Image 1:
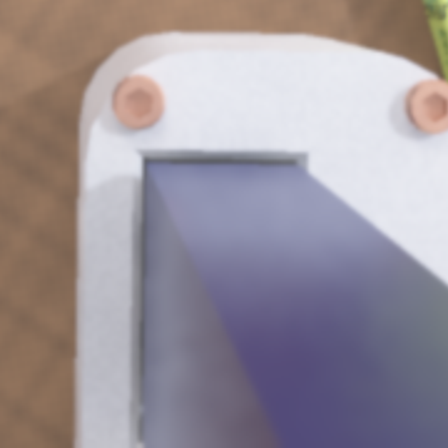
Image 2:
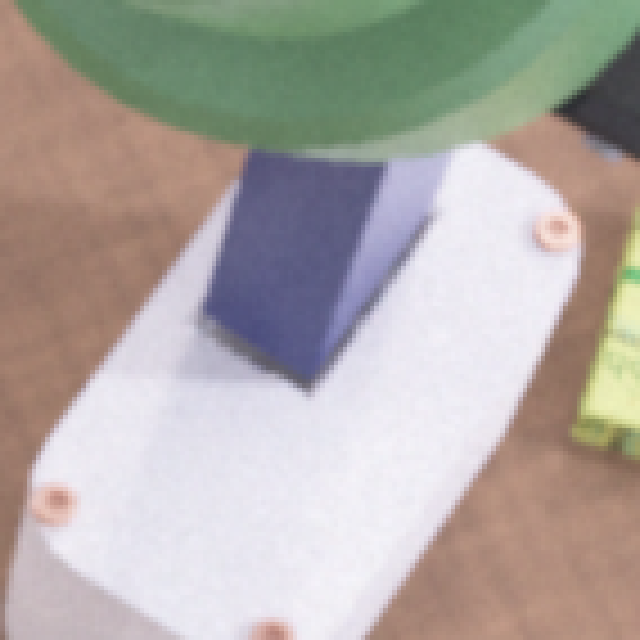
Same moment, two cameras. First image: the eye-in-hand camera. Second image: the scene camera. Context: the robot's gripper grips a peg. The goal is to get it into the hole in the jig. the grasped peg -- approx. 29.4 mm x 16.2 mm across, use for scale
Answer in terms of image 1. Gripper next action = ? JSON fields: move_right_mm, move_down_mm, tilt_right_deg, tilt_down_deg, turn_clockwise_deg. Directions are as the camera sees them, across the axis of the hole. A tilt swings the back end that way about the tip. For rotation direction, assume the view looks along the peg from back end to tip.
{"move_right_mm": 0.0, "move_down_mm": 0.1, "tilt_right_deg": 0, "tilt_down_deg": 0, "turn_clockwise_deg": 0}
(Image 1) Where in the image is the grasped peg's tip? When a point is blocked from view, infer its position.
(220, 304)
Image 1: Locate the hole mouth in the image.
(219, 302)
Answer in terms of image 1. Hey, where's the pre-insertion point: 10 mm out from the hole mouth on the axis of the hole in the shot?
(230, 326)
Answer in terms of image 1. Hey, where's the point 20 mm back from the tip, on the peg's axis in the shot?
(246, 355)
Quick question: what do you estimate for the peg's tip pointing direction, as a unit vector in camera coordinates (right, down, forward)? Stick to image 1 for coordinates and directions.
[-0.01, 0.06, 1.00]
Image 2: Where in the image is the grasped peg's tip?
(316, 262)
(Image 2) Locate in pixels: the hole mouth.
(314, 266)
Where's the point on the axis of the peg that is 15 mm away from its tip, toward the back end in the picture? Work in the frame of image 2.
(334, 208)
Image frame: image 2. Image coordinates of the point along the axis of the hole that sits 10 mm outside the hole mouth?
(326, 231)
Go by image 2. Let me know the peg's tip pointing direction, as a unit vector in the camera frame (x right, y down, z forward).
[0.01, 0.34, 0.94]
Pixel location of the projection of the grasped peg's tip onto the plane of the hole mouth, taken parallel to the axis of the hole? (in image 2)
(314, 266)
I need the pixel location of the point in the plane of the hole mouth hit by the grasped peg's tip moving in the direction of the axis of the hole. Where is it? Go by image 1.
(219, 301)
